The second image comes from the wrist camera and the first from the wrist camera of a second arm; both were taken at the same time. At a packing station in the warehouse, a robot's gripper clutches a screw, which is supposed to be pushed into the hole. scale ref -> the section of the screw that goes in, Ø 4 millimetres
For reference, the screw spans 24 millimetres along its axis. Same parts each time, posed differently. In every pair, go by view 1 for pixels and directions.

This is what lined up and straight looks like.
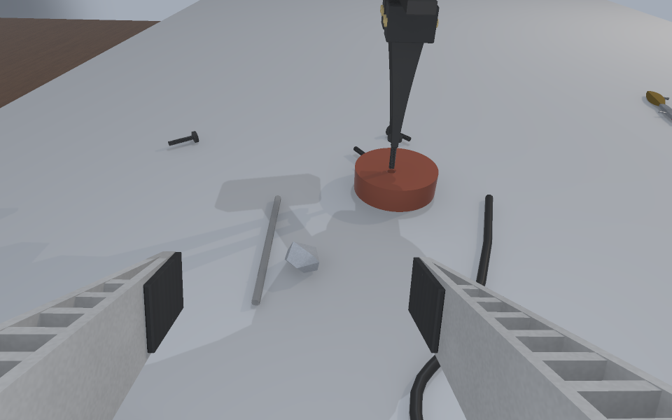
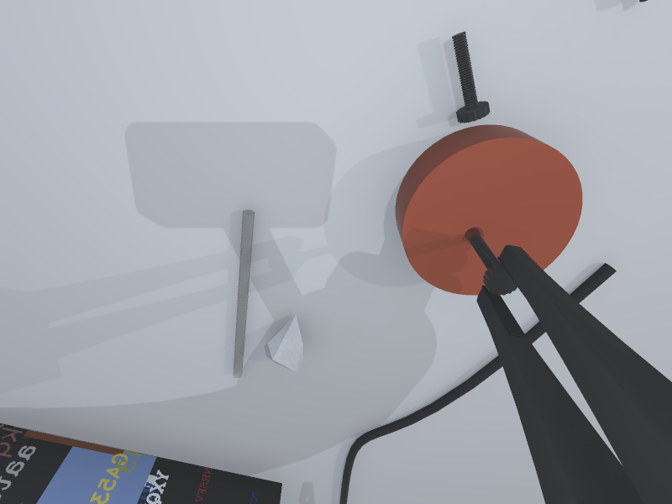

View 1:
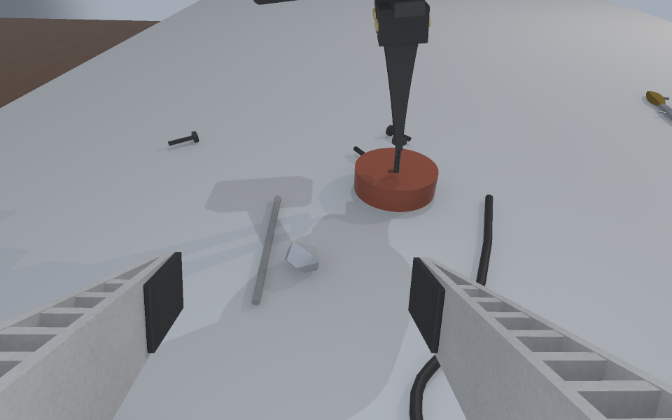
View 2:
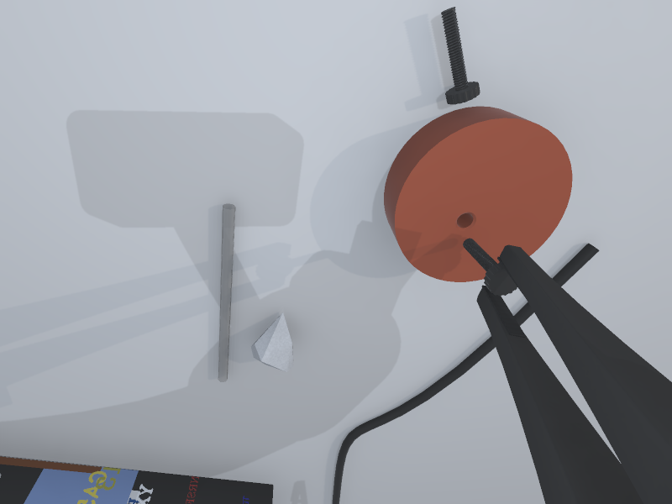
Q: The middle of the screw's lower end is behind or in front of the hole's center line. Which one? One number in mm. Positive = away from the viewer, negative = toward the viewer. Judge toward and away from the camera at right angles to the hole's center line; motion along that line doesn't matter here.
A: -6
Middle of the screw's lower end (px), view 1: (396, 172)
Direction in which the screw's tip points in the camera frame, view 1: [-0.01, 0.85, 0.53]
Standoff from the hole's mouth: 3 mm

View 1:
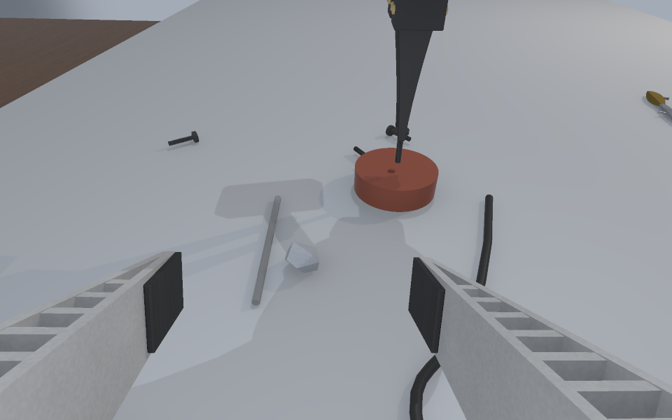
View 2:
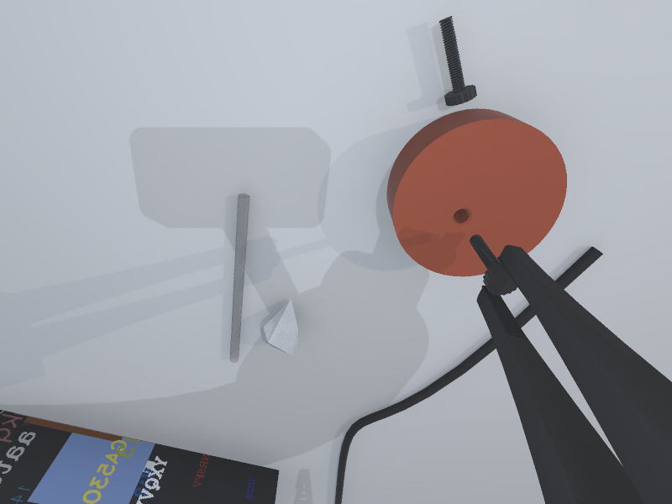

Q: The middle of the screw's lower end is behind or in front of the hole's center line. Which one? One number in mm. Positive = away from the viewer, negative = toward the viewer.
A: -3
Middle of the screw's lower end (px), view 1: (397, 161)
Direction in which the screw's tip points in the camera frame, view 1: [-0.01, 0.80, 0.60]
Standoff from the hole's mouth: 9 mm
